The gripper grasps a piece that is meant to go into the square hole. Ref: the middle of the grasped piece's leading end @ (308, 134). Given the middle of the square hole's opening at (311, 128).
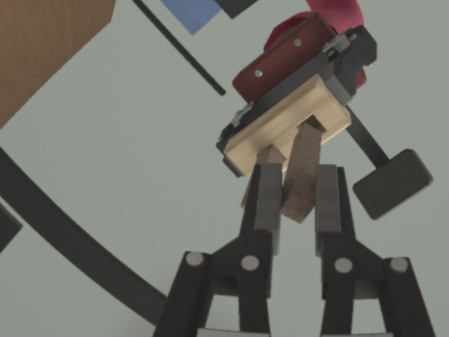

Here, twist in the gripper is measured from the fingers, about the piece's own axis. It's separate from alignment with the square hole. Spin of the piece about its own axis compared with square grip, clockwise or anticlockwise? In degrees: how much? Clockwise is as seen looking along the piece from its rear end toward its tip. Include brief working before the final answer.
Across its tip, its midline runs from (300, 130) to (315, 139)
Square in the fingers, that would run from (299, 134) to (316, 135)
So it's rolled about 29° clockwise
Answer: 29° clockwise

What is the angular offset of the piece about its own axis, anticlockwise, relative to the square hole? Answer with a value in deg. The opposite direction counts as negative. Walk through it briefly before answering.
Across its tip, its midline runs from (300, 130) to (315, 139)
Matched to the square hole, that would run from (302, 128) to (313, 141)
So it's rolled about 20° anticlockwise
Answer: 20

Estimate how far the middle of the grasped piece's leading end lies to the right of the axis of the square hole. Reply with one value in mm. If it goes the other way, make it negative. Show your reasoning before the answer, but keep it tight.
Tip at (308, 134), square hole at (311, 128)
Gap along the axis ≈ 7.3 mm
Pushed straight in, it lands at (308, 128)
Its miss has a component of 2.2 px to the left
Scale that way ≈ 2.2 px/mm
Offset = 2.2 / 2.2 = 1.0 mm
Answer: -1.0

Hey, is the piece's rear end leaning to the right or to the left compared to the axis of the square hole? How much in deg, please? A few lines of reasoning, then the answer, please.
Tip at (308, 134)
50 mm back along its center line: (298, 194)
If it were straight, that would be at (302, 191)
The difference has a component of 3.9 px to the left
At about 3.02 px/mm, that's 3.9 / 3.02 = 1.3 mm
Its rear end leans asin(1.3 / 50) = 1° that way, so its tip points to the right
Answer: 1° left

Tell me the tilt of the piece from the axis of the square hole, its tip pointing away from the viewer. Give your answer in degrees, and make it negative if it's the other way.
-1

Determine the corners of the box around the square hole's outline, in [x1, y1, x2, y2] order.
[295, 114, 326, 143]

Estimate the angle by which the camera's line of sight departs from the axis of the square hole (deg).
22

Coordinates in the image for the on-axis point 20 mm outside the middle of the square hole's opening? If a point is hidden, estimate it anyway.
(309, 146)
